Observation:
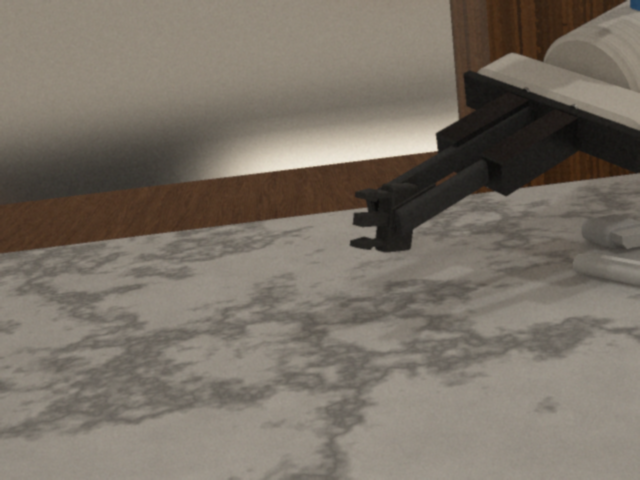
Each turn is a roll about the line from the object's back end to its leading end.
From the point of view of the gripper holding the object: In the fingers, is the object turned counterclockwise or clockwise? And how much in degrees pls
clockwise, 11°
